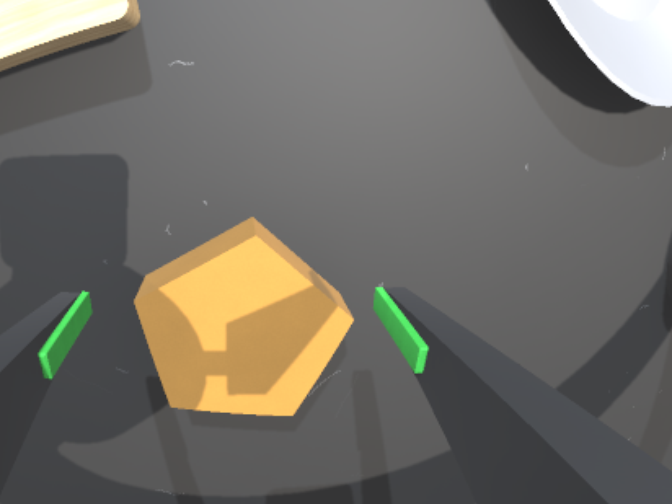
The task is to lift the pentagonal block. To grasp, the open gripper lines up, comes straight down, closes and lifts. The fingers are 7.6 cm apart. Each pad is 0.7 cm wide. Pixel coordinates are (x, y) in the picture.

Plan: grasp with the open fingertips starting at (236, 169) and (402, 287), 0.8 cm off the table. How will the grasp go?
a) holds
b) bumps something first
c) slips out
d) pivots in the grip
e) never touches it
e
